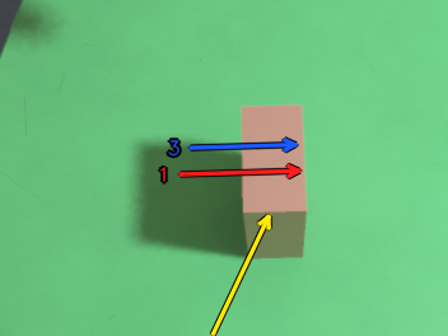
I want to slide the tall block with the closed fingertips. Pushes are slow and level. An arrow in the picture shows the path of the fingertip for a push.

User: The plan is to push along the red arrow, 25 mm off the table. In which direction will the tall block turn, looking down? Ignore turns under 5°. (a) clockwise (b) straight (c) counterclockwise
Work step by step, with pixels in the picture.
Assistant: The push goes from [180, 174] to [298, 170].
In the picture, it goes mostly right.
The center of mass is at [273, 186]. Projected to the push's height, it's at [274, 194].
The push's line passes above the center of mass.
Pushing right, above the center of mass, turns it clockwise.
Answer: a
